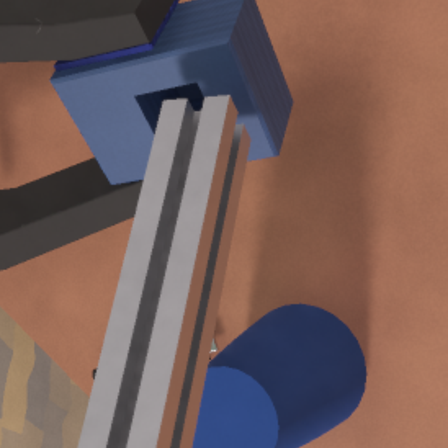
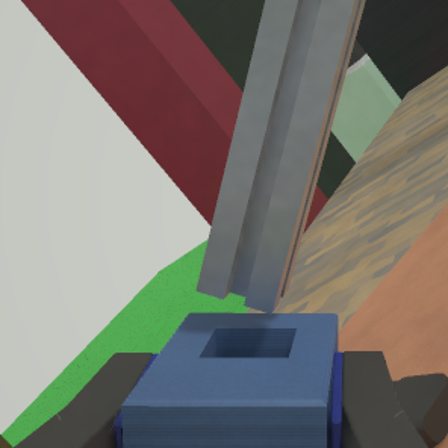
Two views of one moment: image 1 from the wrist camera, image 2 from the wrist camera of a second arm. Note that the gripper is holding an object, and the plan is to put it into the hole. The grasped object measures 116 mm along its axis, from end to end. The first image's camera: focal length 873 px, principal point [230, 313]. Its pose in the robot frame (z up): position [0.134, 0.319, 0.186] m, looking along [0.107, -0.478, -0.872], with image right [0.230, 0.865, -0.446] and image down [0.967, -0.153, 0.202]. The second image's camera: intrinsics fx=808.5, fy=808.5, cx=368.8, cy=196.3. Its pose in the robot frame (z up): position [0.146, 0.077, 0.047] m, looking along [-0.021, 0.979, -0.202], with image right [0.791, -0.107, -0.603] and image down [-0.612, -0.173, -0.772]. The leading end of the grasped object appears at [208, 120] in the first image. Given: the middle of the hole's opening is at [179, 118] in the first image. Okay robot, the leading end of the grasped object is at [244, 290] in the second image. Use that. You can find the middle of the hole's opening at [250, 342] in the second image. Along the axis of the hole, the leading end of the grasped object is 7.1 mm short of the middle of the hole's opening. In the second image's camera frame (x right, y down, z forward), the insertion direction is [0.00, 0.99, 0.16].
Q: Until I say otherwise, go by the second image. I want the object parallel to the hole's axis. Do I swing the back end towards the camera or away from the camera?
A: Away

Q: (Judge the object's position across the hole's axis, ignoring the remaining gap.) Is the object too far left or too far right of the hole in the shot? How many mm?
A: Left, 0.9 mm

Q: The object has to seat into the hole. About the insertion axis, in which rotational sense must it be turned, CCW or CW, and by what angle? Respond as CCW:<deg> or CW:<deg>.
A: CCW:6

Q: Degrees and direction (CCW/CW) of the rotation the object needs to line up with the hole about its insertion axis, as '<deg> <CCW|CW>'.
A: 6 CCW

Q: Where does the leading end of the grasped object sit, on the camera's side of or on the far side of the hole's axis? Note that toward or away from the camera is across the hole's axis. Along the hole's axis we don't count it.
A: Far side

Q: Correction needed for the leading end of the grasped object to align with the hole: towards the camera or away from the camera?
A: Towards

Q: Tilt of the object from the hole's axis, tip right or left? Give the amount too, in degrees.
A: 15° left

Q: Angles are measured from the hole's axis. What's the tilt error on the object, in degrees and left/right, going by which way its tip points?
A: 15° left
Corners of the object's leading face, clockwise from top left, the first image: [163, 100], [229, 95], [251, 139], [188, 143]
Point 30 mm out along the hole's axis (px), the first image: [143, 206]
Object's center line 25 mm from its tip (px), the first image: [186, 219]
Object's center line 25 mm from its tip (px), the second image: [274, 169]
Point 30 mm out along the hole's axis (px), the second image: [246, 182]
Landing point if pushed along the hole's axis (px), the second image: [244, 325]
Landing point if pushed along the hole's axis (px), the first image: [215, 100]

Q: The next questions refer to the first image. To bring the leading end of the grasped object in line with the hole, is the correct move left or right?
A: Left

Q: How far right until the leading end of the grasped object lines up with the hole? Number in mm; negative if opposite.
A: -6.1
